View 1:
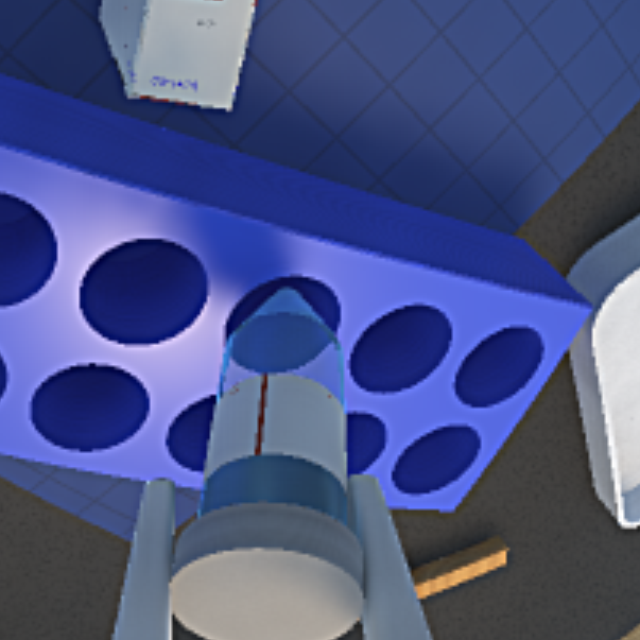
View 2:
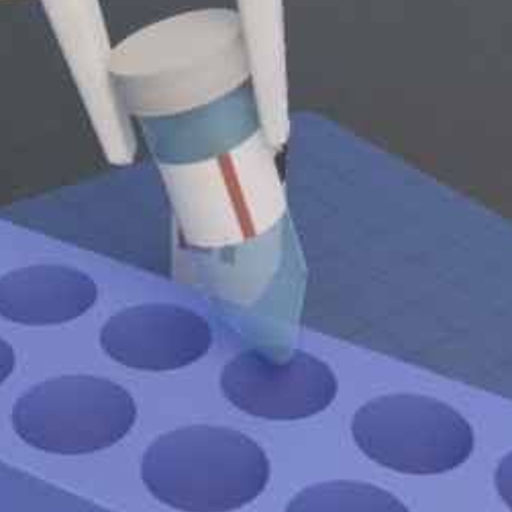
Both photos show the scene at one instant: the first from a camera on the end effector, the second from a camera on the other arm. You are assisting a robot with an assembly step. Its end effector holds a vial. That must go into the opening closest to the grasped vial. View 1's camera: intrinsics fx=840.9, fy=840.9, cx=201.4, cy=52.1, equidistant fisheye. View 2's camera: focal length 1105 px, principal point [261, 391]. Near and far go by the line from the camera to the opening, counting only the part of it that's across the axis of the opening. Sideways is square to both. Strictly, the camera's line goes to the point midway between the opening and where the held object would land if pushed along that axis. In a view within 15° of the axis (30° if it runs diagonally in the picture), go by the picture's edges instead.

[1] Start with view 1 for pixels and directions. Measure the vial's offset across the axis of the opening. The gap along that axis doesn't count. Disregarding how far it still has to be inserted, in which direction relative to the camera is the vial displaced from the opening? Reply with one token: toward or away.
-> toward
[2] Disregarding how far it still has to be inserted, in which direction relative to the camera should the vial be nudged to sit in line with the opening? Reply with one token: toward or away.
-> away
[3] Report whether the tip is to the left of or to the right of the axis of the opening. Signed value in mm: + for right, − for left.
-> 4
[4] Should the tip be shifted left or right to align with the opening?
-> left
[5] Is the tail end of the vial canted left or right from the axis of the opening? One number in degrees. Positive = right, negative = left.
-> -17.4
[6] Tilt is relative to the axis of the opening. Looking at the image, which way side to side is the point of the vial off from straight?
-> Right
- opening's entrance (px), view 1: [283, 326]
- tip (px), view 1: [287, 299]
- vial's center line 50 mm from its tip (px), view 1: [276, 466]
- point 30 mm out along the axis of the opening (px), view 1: [327, 414]
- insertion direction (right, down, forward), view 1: [-0.21, -0.31, 0.93]
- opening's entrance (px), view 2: [278, 381]
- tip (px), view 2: [281, 356]
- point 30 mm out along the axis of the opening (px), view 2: [287, 272]
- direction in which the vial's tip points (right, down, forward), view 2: [0.28, 0.75, 0.60]
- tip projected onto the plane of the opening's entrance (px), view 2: [281, 359]
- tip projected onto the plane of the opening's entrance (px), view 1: [285, 296]
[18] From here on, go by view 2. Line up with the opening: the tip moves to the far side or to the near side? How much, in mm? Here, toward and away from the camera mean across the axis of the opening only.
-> near side, 8 mm
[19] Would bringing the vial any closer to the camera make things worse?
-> No
